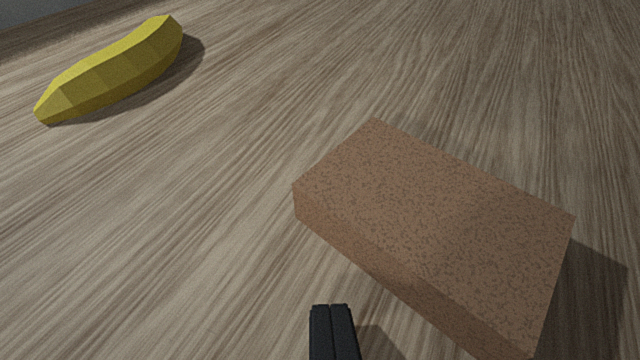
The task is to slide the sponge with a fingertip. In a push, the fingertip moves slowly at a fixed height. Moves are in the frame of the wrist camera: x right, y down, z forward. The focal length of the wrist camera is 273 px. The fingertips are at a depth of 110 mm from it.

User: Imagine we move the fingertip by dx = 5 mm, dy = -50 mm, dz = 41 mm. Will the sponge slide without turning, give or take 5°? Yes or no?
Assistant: No

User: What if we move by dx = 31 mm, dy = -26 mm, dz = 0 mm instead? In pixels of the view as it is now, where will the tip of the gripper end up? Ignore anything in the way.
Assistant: (407, 250)

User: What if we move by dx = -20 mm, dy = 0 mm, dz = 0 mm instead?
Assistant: (278, 316)

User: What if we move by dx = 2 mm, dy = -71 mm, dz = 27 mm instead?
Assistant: (332, 147)
